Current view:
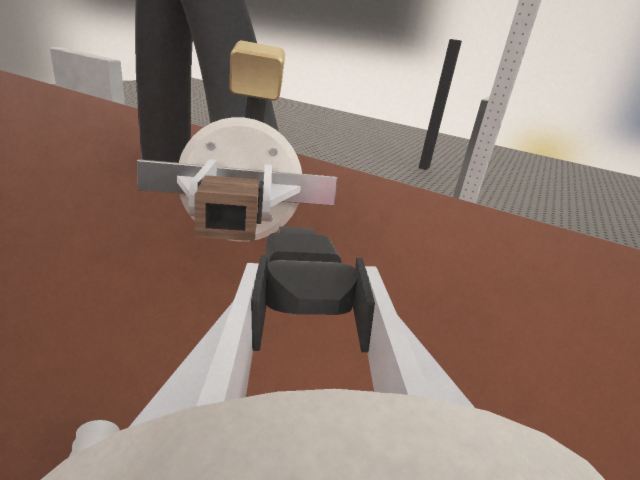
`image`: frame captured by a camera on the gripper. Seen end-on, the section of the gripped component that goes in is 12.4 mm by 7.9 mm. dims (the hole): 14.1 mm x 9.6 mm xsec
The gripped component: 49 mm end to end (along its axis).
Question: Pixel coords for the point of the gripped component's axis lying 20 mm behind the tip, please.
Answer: (302, 259)
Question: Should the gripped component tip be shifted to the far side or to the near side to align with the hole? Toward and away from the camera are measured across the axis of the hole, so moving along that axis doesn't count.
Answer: near side
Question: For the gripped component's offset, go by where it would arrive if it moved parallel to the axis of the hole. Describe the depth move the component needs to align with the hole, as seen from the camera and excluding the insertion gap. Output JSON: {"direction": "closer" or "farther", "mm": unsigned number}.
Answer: {"direction": "closer", "mm": 4.0}
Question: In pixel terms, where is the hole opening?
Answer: (225, 217)
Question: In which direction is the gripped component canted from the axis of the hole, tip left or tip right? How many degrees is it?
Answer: 3.6° left
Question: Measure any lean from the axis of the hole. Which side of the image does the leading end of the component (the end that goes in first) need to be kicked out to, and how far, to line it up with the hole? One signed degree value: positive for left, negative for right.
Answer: -3.6°
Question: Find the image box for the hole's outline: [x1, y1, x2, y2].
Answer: [205, 202, 246, 230]
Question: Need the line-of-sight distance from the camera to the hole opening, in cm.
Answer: 14.9 cm
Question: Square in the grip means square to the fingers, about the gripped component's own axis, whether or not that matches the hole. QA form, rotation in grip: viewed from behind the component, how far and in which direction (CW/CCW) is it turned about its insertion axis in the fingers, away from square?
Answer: 4.5° CW
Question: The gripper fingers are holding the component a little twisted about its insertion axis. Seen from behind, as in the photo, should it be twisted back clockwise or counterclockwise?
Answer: Counterclockwise
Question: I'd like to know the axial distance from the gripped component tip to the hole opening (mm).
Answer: 5.1
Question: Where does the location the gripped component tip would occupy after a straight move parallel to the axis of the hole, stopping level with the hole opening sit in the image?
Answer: (294, 231)
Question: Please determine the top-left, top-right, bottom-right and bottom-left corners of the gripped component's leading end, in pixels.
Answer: (279, 226), (312, 228), (309, 247), (277, 246)
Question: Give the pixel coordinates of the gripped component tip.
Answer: (294, 237)
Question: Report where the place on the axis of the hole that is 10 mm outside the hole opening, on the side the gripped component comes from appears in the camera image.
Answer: (222, 227)
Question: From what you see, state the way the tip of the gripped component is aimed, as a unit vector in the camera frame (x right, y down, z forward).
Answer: [-0.18, -0.37, 0.91]
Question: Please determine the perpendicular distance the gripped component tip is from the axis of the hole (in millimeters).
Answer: 25.3
